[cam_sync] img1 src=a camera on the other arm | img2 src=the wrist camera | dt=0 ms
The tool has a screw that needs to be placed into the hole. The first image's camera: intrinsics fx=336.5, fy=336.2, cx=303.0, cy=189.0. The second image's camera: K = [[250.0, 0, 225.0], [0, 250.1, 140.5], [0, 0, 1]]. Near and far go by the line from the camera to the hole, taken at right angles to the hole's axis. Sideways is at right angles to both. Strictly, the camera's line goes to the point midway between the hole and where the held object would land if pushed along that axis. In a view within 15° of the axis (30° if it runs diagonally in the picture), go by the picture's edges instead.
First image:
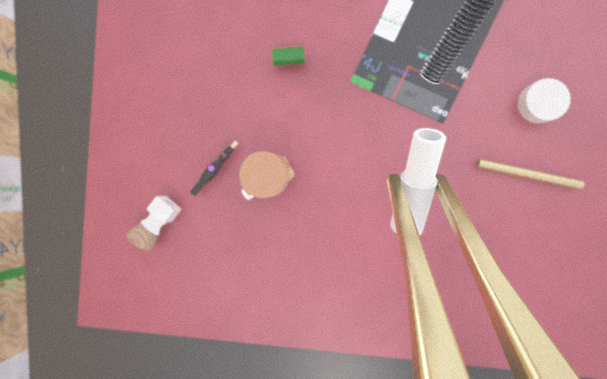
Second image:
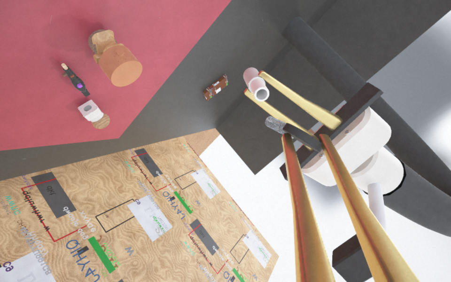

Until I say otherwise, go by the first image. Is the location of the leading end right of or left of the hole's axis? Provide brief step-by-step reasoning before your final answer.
Leading end at (429, 78), hole at (429, 135)
Gap along the axis ≈ 25.1 mm
Pushed straight in, it lands at (414, 144)
Its miss has a component of 13.0 px left
Scale that way ≈ 2.72 px/mm
Offset = 13.0 / 2.72 = 4.8 mm
So: Left

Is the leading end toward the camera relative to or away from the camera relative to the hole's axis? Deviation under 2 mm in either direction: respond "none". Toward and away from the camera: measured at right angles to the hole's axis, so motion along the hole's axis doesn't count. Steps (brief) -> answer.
The first image: leading end at (429, 78), hole at (429, 135)
The second image: leading end at (269, 121), hole at (261, 94)
Let g be the gap along the axis, d the offset away from the first image's camera, and s the offset to the right in the first image
s ≈ -4.8 mm
In the first image it looks 18.1 mm out along the axis: 0.9 g + 0.44 d + 0.01 s = 18.1
In the second image it looks 19.9 mm out along the axis: 0.43 g - 0.9 d = 19.9
Solving: g = 25.1 mm, d = -10.1 mm
So: Toward
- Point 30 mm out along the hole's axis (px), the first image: (449, 56)
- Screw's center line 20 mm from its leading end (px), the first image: (469, 18)
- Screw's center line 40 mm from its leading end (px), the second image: (305, 139)
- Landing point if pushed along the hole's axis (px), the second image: (262, 107)
